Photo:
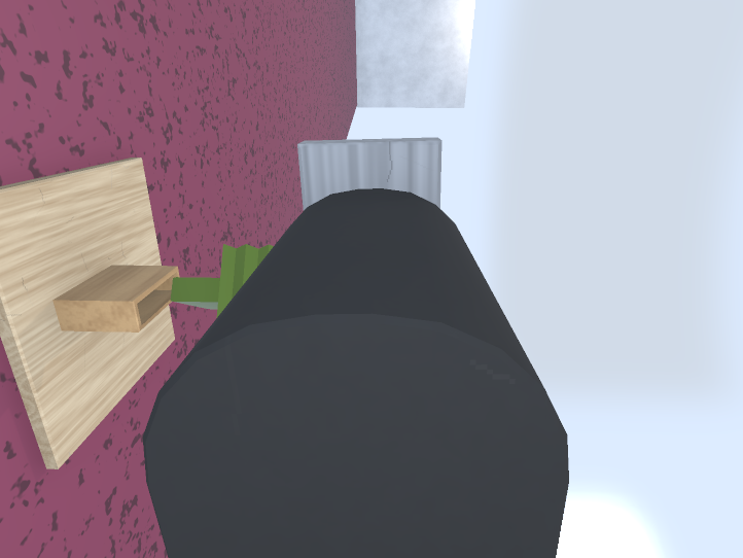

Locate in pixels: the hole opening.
(160, 296)
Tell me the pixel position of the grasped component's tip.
(190, 294)
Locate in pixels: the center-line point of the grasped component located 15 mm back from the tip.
(228, 295)
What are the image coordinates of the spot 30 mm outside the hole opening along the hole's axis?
(235, 297)
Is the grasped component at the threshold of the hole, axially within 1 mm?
No
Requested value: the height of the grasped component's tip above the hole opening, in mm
14.4 mm
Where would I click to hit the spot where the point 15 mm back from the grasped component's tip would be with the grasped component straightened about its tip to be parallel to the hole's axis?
(228, 295)
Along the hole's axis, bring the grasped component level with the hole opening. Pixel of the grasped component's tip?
(153, 293)
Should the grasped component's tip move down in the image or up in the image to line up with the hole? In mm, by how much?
Down, 1.0 mm
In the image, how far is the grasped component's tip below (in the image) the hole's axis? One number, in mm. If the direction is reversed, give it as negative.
-1.0
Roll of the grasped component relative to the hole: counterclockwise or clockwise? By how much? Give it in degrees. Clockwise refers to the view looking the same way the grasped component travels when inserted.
Clockwise, 32 deg
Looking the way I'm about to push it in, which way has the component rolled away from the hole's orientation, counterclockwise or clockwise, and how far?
Clockwise, 32°.
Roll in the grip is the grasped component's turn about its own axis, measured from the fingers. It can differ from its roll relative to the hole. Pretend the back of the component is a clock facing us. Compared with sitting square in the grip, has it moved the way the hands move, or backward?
It has moved the way the hands move, 32°.
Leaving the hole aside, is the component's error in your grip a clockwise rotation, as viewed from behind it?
Yes
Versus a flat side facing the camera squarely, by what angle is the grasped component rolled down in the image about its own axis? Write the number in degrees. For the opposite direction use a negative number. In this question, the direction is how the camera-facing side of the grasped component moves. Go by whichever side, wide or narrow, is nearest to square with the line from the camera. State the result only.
-6
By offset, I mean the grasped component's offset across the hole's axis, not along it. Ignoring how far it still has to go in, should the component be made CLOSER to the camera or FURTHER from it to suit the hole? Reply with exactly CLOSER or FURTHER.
FURTHER
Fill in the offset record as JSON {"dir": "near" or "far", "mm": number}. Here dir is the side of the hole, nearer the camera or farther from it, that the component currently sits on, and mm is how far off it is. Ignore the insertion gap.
{"dir": "near", "mm": 5.6}
